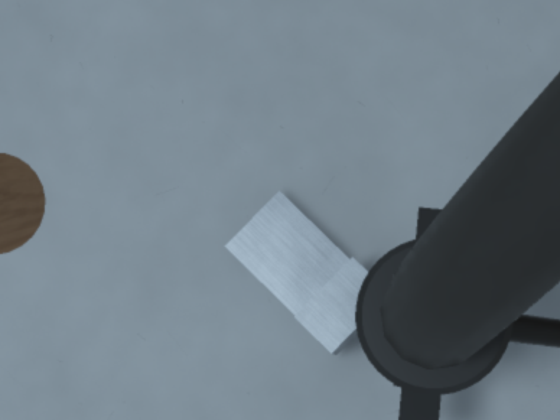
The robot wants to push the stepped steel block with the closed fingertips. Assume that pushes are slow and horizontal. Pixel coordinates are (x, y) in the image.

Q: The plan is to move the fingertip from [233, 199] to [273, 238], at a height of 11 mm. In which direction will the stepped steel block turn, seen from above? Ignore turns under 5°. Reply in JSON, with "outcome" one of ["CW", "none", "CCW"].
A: {"outcome": "none"}
